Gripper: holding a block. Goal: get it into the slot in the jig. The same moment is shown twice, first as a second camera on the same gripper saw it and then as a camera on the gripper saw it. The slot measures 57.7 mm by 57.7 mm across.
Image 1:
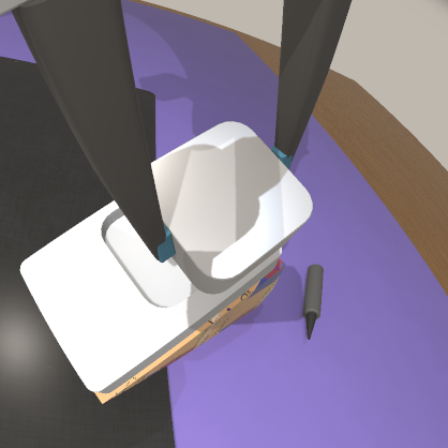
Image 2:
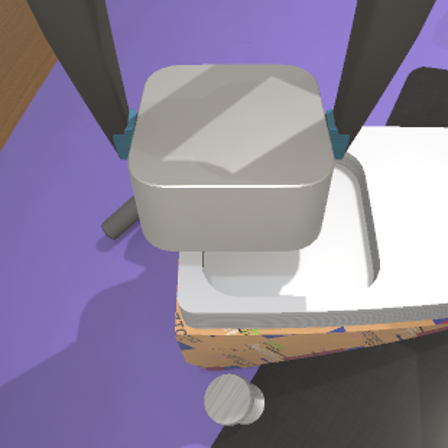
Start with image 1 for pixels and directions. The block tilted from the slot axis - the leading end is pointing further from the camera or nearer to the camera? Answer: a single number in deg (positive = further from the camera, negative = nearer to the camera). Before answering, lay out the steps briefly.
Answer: Leading end at [218, 219]
20 mm back along its center line: [224, 201]
If it were straight, that would be at [219, 196]
The difference has a component of 5.2 px nearer to the camera
At about 2.04 px/mm, that's 5.2 / 2.04 = 2.5 mm
Its tail end leans asin(2.5 / 20) = 7° that way, so its leading end points further from the camera
Answer: 7

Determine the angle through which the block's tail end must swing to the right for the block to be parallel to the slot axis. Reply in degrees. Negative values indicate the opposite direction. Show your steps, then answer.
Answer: Leading end at [218, 219]
20 mm back along its center line: [224, 201]
If it were straight, that would be at [219, 196]
The difference has a component of 4.5 px to the right
At about 2.4 px/mm, that's 4.5 / 2.4 = 1.9 mm
Its tail end leans asin(1.9 / 20) = 5° that way, so its leading end points to the left
Answer: -5

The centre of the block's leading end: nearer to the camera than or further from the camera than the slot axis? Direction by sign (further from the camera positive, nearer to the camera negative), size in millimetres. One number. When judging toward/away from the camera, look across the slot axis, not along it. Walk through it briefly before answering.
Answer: Image 1: leading end at [218, 219], slot at [173, 234]
Image 2: leading end at [231, 183], slot at [289, 215]
Let g be the gap along the axis, d the offset away from image 1's camera, and s the offset to the right in image 1
s ≈ 21.3 mm
In image 1 it looks 3.1 mm out along the axis: 0.46 g + 0.88 d - 0.12 s = 3.1
In image 2 it looks 6.9 mm out along the axis: 0.51 g - 0.8 d + 0.32 s = 6.9
Solving: g = 5.6 mm, d = 3.5 mm
Answer: 3.5

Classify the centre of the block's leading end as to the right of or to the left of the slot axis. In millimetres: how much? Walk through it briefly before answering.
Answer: Leading end at [218, 219], slot at [173, 234]
Gap along the axis ≈ 5.7 mm
Pushed straight in, it lands at [218, 225]
Its miss has a component of 45.0 px to the right
Scale that way ≈ 2.11 px/mm
Offset = 45.0 / 2.11 = 21.3 mm
Answer: Right, 21.3 mm
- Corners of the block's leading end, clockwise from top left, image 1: [133, 206], [227, 148], [300, 232], [208, 304]
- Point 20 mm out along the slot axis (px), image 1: [169, 212]
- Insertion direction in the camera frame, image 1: [-0.05, 0.49, 0.87]
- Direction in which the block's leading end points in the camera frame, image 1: [-0.15, 0.38, 0.91]
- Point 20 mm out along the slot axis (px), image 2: [296, 182]
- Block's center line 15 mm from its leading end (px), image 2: [231, 150]
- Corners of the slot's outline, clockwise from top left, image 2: [206, 148], [360, 148], [384, 292], [201, 296]
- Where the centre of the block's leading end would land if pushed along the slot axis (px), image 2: [231, 192]

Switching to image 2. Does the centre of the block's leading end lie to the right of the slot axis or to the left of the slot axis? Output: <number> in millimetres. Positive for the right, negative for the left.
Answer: -20.4
